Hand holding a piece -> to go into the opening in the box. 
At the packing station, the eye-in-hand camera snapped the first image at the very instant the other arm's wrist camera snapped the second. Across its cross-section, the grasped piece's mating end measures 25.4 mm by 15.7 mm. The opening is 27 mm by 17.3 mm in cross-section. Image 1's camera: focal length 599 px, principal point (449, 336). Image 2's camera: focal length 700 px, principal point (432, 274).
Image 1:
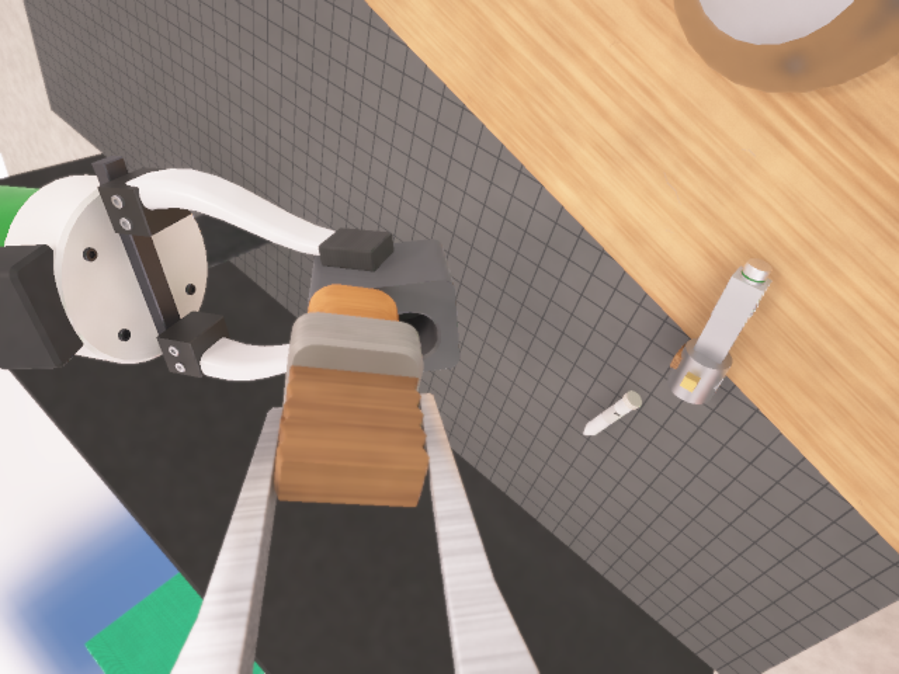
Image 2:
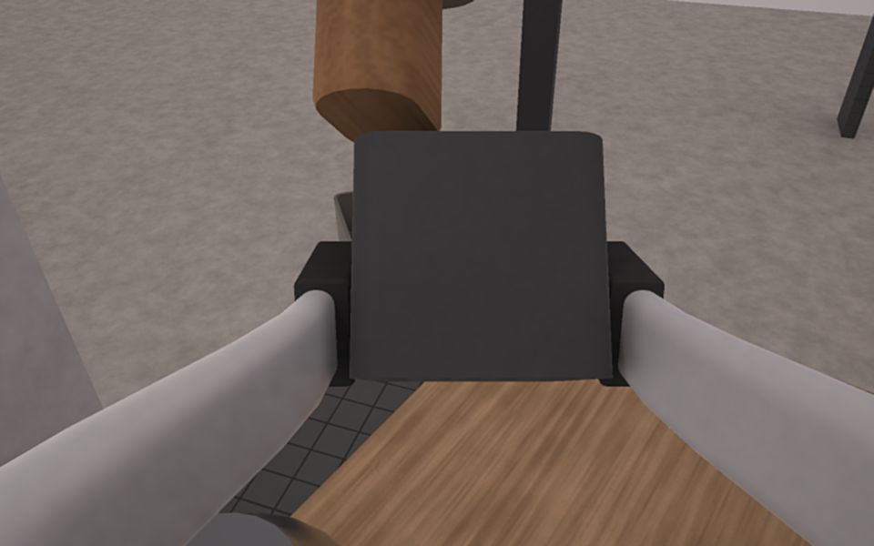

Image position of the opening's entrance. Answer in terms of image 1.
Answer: (395, 339)
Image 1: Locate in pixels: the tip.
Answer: (353, 309)
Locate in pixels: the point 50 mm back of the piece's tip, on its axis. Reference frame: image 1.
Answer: (352, 423)
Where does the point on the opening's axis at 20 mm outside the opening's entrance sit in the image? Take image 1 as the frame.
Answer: (399, 377)
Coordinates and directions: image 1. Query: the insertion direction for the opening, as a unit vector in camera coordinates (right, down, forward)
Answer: [-0.13, -0.53, 0.84]
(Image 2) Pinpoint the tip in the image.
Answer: (379, 122)
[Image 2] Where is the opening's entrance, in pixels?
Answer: (485, 186)
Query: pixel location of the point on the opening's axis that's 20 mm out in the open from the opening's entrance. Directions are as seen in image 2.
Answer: (484, 70)
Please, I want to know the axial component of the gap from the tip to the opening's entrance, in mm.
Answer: 7 mm
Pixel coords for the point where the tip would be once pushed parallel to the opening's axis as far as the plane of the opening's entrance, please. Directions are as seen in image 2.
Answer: (379, 165)
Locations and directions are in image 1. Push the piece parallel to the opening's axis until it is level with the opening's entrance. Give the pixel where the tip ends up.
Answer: (353, 298)
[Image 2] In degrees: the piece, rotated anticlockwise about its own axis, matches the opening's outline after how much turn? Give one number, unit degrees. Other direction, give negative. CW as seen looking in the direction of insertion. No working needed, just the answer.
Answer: 16.0
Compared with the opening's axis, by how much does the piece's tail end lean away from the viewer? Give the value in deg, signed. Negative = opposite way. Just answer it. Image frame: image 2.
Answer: 0.0
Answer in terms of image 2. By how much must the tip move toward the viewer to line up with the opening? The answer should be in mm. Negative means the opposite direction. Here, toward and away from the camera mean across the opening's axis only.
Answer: -11
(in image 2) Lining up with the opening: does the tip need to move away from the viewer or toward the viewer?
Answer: Away
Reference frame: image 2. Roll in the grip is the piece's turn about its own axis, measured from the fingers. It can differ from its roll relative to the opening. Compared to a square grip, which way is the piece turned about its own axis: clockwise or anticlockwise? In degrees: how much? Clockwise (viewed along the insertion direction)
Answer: Clockwise, 13.4°
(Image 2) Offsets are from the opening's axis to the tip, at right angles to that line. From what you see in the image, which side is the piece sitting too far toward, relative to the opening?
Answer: The left
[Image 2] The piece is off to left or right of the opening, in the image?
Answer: Left
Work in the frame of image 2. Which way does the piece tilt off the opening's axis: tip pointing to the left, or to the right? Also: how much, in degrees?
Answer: Left, 0.7°
